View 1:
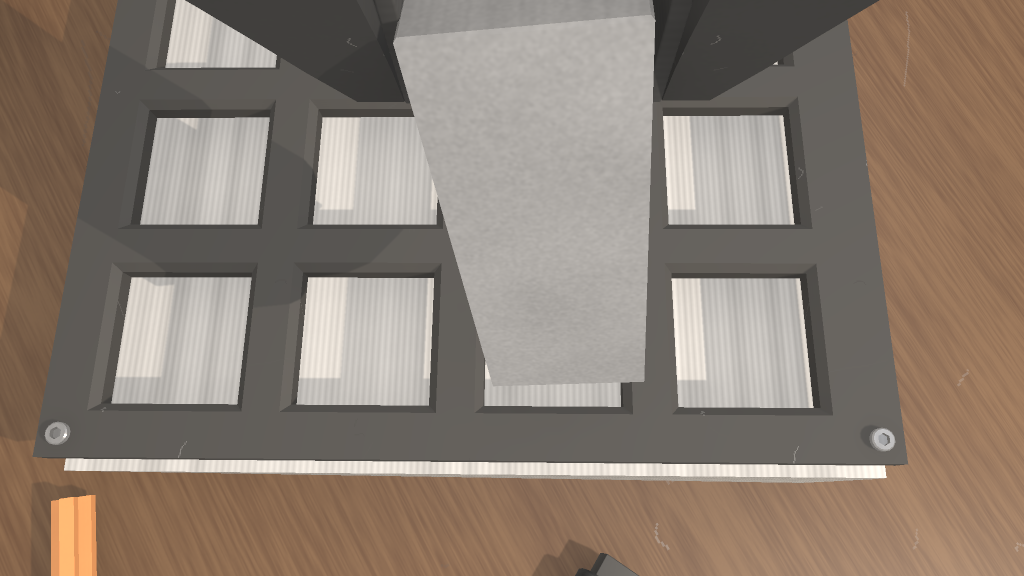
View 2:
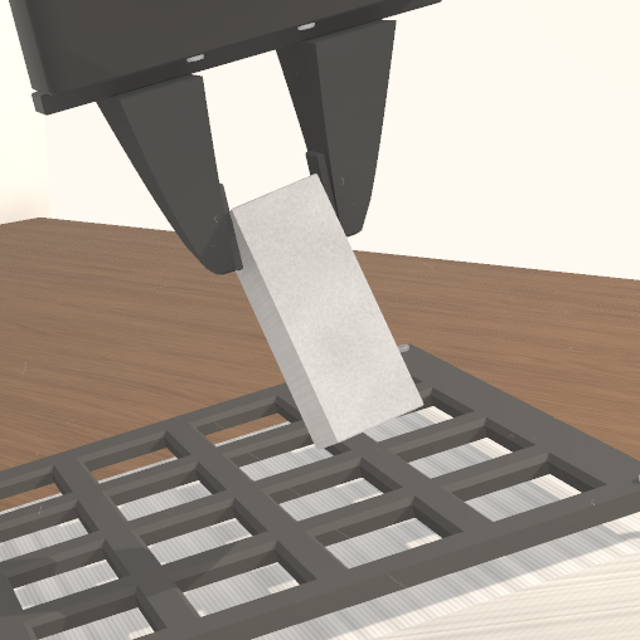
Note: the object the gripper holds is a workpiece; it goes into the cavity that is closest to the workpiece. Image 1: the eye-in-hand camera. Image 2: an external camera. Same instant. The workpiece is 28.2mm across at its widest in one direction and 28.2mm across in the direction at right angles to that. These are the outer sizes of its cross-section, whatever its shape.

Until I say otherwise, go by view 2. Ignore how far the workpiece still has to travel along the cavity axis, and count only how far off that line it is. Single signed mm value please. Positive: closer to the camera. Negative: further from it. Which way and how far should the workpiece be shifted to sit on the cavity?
-4.5

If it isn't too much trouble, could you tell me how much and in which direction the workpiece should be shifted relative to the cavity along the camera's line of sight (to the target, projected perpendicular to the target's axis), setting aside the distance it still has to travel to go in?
4.5 mm away from the camera

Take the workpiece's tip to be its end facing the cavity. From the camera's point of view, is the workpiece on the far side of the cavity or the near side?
The near side

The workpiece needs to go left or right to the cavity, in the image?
Left

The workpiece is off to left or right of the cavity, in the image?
Right

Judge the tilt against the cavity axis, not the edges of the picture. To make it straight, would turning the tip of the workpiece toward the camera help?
No

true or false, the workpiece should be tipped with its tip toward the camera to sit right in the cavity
false

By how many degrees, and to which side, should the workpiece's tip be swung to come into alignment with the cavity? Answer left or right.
12 degrees, left

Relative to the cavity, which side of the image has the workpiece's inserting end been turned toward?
Right

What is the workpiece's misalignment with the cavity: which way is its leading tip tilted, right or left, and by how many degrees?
Right, 12 degrees
